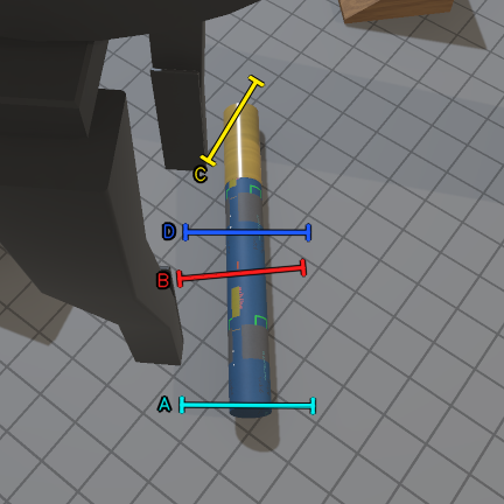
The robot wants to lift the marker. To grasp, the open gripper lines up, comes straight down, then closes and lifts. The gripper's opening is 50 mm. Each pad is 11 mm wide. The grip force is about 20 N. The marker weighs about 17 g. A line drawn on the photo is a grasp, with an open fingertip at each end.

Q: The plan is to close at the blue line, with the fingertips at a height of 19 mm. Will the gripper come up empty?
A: Yes
